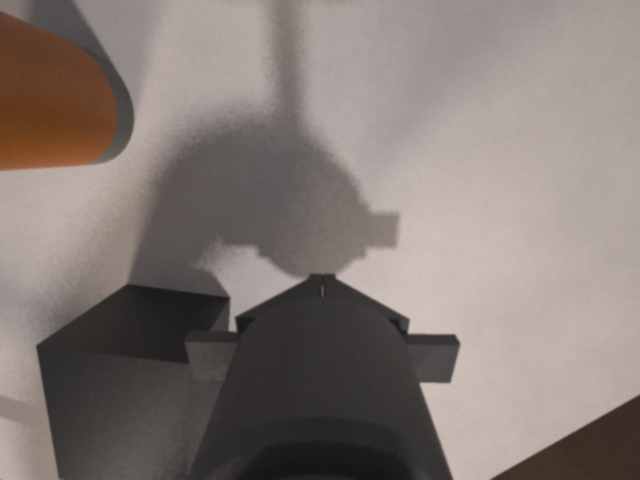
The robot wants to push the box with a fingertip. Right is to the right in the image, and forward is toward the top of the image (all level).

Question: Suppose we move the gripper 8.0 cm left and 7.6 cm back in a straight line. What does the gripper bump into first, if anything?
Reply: The box
